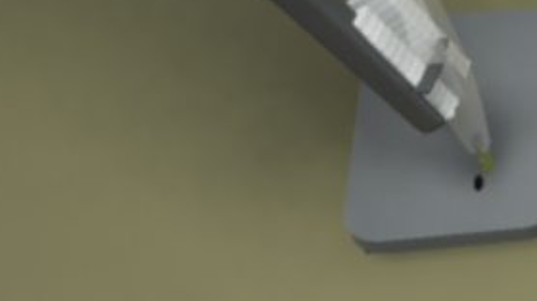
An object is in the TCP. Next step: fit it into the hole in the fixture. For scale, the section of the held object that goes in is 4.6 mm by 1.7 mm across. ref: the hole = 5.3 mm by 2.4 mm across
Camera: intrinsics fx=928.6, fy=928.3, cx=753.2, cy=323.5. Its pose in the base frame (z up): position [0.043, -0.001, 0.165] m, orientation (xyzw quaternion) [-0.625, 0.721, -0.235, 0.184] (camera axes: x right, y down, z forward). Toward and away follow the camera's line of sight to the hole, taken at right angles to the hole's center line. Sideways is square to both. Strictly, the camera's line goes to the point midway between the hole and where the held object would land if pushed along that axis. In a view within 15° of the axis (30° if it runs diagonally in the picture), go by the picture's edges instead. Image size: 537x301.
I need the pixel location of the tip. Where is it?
(489, 168)

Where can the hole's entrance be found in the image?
(478, 183)

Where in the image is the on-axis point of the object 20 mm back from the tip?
(458, 95)

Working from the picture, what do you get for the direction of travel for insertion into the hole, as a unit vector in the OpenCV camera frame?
[-0.03, 0.57, 0.82]

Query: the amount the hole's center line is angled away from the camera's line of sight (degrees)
45.1

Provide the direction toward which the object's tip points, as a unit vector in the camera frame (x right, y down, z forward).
[0.13, 0.66, 0.74]

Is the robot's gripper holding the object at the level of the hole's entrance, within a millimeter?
Yes

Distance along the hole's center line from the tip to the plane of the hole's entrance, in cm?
0.0 cm

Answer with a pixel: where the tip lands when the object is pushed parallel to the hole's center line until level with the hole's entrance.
(489, 170)

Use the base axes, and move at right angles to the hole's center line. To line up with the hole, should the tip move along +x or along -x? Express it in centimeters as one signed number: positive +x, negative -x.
-0.4

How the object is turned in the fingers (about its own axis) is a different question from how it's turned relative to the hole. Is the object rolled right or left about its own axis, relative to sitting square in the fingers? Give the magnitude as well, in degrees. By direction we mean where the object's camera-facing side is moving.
Hard to tell from this view: somewhere between 27.0° left and 4.0° right. I'd look again from closer, or from another side.

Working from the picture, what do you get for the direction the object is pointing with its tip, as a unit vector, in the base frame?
[-0.15, -0.13, -0.98]

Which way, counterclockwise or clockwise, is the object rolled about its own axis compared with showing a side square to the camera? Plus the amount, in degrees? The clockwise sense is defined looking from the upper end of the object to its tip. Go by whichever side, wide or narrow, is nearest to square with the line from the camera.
Can't tell exactly from this view: probably between 32.0° clockwise and 0.0°. A closer look or another angle would help.

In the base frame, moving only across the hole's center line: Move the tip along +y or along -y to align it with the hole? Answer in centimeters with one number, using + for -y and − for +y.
-0.2

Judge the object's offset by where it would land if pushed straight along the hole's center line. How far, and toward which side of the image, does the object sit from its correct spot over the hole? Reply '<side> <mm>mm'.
right 3mm

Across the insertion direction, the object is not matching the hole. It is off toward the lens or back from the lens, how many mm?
Back from the lens, 3 mm.

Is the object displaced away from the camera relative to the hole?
Yes

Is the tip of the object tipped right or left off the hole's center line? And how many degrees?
5.7° right

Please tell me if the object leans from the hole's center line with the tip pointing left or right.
Right

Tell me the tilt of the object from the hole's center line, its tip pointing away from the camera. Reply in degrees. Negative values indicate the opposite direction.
-9.9

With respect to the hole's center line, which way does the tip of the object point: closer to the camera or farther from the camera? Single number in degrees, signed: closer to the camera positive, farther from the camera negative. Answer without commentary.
+9.9

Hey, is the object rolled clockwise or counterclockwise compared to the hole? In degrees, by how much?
Unclear from this view: somewhere between 16.0° clockwise and 15.0° counterclockwise. A closer look or another angle would help.

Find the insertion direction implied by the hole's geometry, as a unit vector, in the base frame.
[0.00, 0.00, -1.00]
